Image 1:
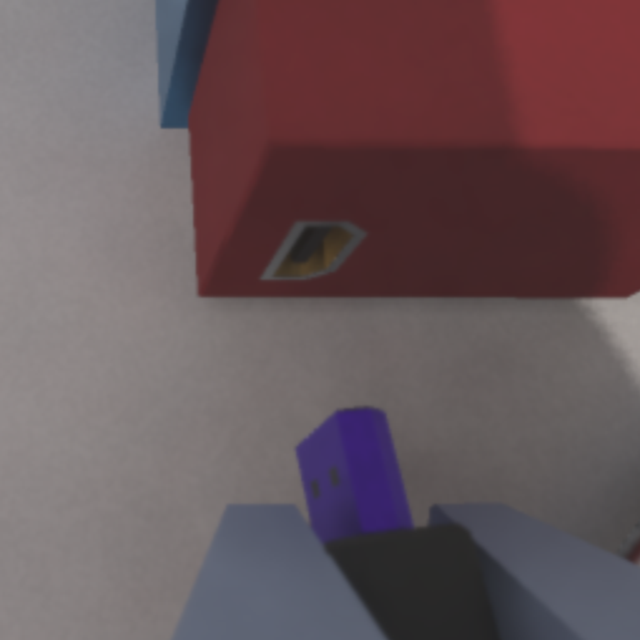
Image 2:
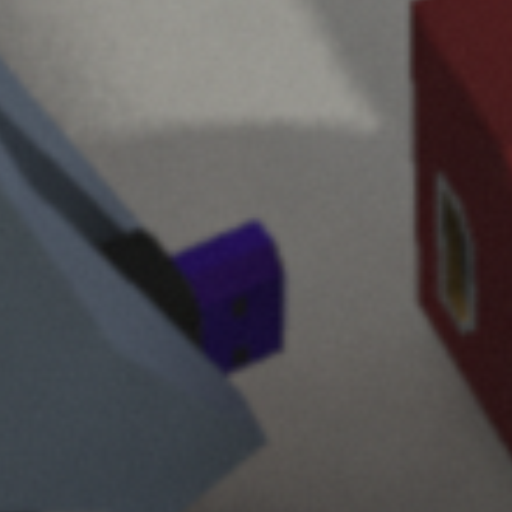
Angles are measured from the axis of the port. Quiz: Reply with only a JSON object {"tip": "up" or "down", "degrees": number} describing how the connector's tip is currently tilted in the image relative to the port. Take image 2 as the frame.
{"tip": "up", "degrees": 3}
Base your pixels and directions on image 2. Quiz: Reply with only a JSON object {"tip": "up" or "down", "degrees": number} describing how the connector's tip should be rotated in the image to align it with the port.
{"tip": "down", "degrees": 3}
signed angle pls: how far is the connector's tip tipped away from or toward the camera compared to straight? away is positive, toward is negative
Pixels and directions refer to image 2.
+6°
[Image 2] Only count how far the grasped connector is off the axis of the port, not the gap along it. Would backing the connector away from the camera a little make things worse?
No
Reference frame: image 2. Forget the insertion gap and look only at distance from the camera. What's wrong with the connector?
Too close to the camera.
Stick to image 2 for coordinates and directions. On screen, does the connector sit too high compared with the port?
Yes
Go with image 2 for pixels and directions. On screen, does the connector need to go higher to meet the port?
No
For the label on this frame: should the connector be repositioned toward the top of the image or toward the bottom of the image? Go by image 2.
Bottom
